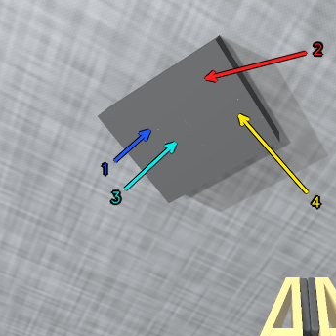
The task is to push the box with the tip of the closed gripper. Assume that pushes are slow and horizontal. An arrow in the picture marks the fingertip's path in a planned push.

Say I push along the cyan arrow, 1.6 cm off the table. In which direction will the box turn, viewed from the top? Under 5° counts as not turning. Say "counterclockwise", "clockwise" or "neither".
neither
